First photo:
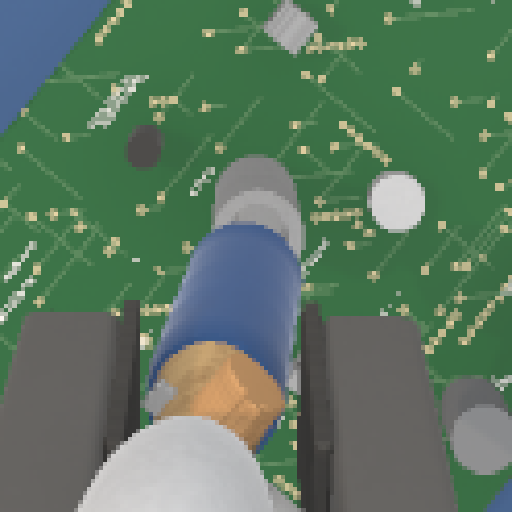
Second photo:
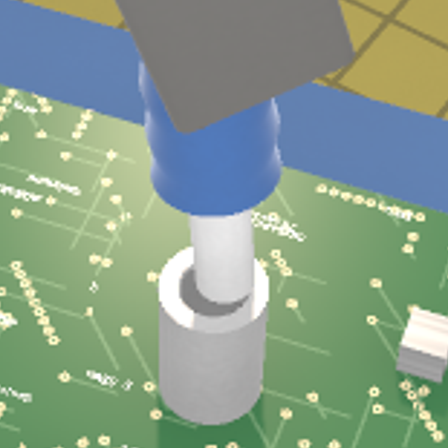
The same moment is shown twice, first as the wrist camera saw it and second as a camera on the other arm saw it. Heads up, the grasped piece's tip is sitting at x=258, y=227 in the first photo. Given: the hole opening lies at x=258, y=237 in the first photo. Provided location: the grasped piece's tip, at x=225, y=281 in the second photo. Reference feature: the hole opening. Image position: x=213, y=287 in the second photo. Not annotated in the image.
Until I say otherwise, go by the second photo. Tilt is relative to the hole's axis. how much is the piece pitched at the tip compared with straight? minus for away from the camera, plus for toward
+5°
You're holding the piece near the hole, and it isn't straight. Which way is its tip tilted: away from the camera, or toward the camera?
toward
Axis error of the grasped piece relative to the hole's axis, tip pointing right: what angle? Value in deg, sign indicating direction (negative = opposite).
+5
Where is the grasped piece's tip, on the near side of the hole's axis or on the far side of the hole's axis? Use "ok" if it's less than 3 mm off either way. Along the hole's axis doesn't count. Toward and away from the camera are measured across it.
ok
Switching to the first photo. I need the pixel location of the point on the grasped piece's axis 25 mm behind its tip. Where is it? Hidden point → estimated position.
x=232, y=325
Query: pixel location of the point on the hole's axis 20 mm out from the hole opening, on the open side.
x=262, y=303
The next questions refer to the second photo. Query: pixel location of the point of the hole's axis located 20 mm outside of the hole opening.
x=218, y=147
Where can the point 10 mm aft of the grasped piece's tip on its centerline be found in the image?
x=219, y=206
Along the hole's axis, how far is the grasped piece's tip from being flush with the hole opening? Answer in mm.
0.5 mm
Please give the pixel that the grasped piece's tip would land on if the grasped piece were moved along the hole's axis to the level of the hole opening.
x=225, y=284
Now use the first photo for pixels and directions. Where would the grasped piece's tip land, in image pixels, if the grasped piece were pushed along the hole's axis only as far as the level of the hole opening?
x=258, y=226
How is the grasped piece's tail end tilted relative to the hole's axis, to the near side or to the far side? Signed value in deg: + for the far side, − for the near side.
+2
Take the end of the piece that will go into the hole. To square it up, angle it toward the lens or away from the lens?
Away from the lens
